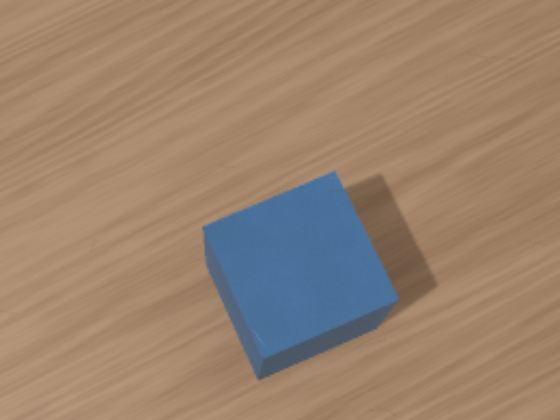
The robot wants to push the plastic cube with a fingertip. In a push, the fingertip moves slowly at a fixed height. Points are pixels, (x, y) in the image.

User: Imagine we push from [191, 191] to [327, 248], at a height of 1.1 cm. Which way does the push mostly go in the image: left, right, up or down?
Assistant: right

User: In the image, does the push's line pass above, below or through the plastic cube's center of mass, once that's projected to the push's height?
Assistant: Above it

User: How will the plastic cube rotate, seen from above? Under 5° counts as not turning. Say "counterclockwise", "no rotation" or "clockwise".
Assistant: clockwise
